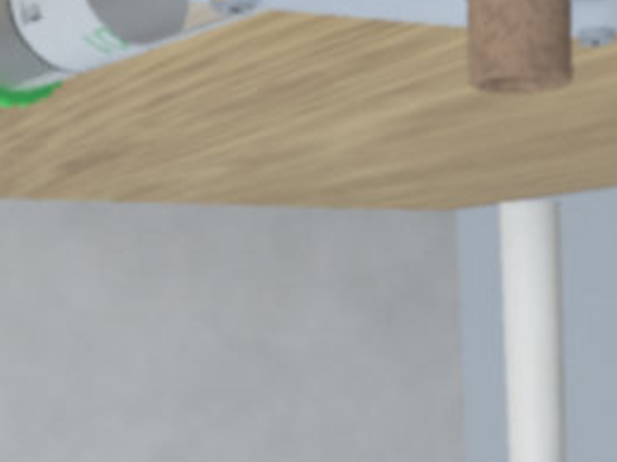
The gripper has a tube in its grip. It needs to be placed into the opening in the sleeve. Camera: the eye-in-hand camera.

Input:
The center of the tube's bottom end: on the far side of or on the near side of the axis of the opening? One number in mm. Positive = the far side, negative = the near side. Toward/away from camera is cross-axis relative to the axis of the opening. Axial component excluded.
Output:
-1

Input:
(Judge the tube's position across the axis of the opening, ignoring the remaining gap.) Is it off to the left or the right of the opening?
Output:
right

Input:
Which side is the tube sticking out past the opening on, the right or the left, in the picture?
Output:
right

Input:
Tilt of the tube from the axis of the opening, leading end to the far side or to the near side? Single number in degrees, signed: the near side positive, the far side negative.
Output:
3
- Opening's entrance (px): (520, 84)
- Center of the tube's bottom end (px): (530, 202)
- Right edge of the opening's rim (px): (556, 82)
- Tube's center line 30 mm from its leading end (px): (536, 406)
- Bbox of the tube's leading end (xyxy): [500, 200, 560, 203]
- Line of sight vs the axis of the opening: 80°
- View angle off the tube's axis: 88°
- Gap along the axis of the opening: 16 mm
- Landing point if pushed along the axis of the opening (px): (526, 83)
